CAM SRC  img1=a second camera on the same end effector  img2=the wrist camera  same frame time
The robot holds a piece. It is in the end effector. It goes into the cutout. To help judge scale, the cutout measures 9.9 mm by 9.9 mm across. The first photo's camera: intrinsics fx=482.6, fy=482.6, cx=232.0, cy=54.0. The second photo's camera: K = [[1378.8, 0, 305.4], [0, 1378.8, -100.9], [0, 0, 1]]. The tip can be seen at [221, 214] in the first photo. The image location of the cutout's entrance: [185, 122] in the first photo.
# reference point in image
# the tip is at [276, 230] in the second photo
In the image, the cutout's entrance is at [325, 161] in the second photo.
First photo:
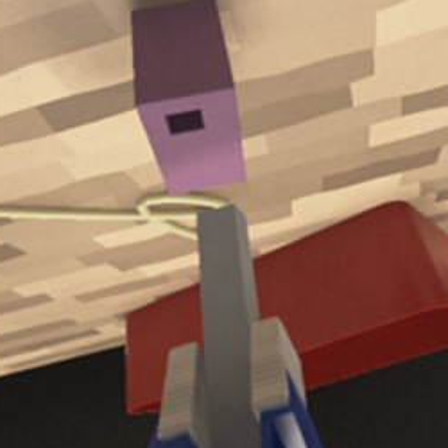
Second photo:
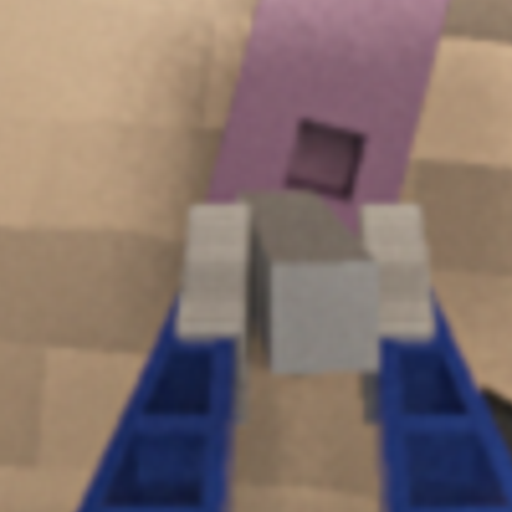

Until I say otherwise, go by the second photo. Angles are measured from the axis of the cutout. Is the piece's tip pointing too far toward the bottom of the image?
Yes
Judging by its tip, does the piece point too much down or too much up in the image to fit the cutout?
down
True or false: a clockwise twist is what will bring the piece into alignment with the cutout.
True
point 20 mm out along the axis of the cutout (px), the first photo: [193, 186]
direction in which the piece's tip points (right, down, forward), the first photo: [-0.11, -0.78, 0.62]
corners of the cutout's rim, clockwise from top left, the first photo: [165, 116], [200, 109], [204, 129], [171, 135]
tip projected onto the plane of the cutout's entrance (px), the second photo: [274, 187]
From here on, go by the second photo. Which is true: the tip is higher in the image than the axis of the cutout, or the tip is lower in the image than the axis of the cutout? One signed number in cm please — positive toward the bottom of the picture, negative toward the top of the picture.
+0.4
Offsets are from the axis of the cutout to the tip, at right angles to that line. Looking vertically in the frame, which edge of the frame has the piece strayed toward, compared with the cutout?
The bottom edge
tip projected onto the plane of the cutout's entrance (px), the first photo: [204, 107]
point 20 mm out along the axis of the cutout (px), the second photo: [331, 183]
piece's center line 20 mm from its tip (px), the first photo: [230, 308]
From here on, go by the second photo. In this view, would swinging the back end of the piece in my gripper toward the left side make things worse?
No
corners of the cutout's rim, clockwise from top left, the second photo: [301, 119], [366, 136], [349, 202], [283, 185]
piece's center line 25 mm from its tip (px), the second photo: [296, 265]
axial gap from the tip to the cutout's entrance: 3.1 cm
